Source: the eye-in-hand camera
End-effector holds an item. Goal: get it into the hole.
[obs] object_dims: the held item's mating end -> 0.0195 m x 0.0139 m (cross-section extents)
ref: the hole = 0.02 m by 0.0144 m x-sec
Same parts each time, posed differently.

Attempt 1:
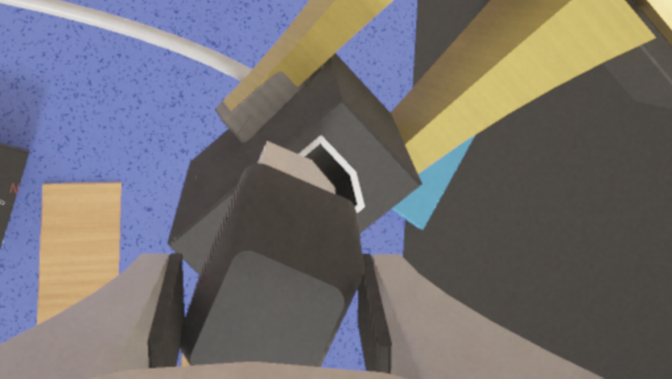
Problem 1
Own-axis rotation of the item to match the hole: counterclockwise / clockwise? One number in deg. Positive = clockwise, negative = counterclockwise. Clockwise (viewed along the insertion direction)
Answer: 25

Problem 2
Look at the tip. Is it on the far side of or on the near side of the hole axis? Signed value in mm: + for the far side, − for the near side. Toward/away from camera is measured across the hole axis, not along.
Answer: -5.8

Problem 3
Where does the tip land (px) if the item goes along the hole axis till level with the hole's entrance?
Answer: [281, 174]

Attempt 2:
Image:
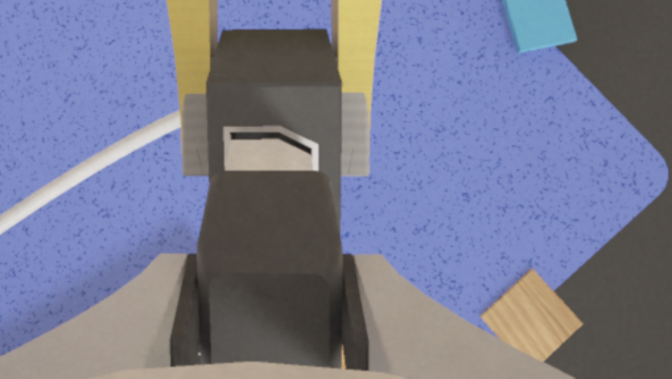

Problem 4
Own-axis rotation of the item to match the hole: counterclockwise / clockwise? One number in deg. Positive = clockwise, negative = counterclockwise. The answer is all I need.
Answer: 0

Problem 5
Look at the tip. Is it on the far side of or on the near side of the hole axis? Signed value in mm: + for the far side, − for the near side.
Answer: 0.0

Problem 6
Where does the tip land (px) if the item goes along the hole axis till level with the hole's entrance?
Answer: [271, 185]

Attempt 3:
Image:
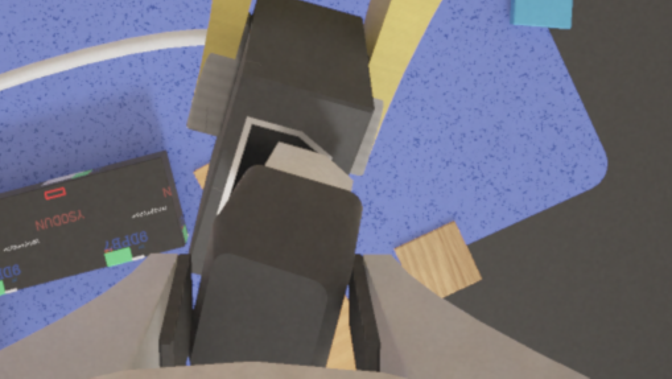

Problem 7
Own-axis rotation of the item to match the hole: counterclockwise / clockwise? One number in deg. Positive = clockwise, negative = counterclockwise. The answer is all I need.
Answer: 5

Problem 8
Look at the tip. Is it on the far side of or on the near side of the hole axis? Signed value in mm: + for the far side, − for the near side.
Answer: 0.8

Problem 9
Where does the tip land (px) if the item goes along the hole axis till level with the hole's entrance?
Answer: [305, 185]

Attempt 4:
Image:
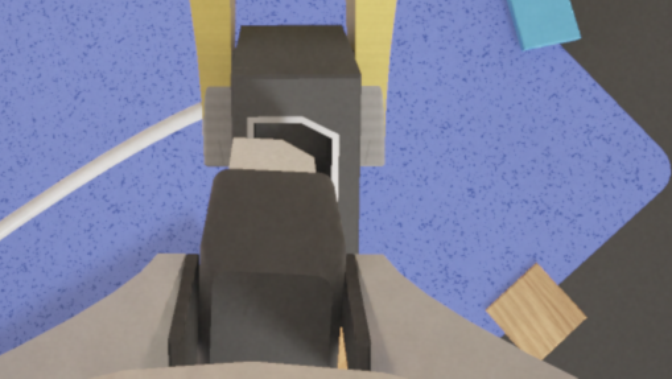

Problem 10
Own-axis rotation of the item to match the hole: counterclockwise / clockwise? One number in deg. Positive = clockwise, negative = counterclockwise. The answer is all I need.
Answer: -3

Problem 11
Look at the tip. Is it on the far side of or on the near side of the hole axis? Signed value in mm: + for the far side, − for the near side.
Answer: -0.3

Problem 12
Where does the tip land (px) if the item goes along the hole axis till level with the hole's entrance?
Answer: [271, 172]

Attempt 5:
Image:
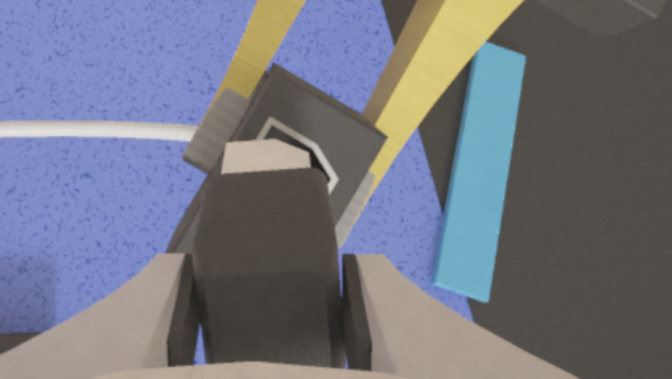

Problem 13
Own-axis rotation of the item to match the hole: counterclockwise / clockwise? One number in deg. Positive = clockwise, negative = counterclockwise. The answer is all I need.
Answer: 36

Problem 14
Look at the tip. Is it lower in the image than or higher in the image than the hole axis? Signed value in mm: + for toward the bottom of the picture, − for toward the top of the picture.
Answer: -1.3

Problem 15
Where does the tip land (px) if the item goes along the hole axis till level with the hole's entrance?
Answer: [271, 184]

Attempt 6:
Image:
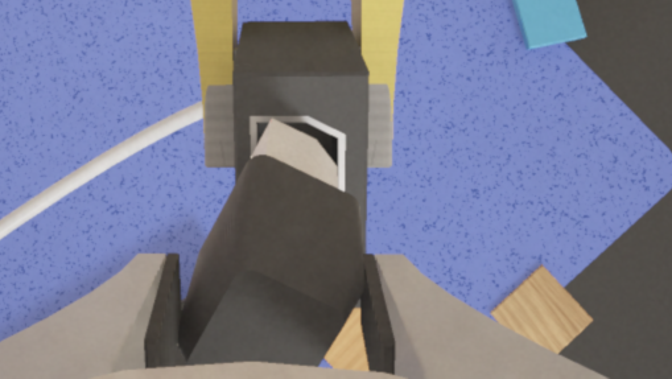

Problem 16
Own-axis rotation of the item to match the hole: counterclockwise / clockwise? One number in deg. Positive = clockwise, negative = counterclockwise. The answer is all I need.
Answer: -27

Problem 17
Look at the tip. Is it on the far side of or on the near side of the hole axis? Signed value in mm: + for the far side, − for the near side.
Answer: -0.5

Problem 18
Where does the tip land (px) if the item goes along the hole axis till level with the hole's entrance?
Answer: [283, 173]

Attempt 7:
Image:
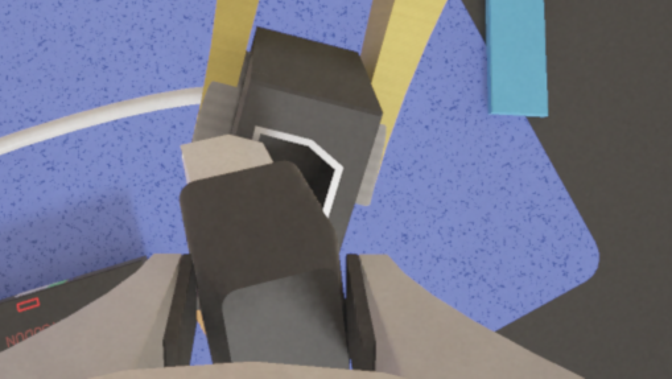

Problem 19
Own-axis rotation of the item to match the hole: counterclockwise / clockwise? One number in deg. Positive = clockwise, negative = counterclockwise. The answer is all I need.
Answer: 23

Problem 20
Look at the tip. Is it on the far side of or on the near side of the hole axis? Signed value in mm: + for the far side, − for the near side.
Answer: -1.9

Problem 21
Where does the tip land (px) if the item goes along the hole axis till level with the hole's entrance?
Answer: [229, 181]

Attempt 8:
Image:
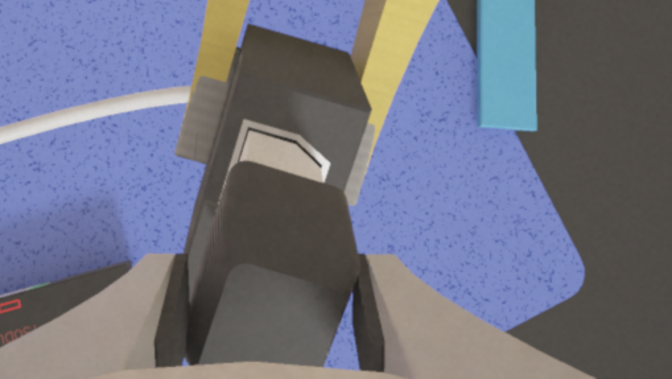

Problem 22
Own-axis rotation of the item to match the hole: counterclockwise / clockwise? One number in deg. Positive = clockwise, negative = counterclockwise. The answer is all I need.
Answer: -1

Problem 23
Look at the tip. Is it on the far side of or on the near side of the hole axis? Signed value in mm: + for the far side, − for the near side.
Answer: 0.1

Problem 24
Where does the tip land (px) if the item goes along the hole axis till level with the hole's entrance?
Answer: [271, 190]
